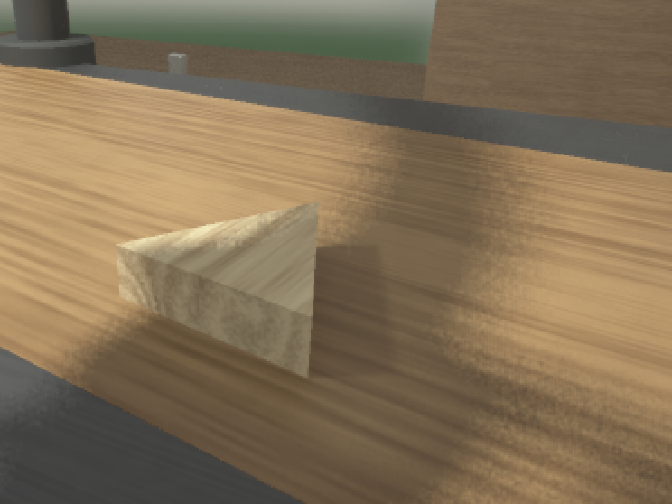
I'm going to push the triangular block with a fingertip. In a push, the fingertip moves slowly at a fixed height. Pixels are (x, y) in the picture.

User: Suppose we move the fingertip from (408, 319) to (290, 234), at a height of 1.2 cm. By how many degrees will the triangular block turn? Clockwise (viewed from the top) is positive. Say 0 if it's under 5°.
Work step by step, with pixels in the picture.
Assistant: In the picture, it goes mostly left.
The center of mass is at (248, 273). Projected to the push's height, it's at (249, 264).
The push's line passes above the center of mass.
Pushing left, above the center of mass, turns it counterclockwise.
Answer: -25
